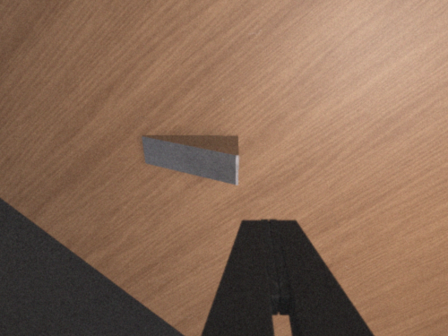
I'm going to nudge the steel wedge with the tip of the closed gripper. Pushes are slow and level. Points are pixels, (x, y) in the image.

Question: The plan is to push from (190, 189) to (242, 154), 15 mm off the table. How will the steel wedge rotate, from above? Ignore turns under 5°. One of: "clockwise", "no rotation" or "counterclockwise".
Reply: counterclockwise
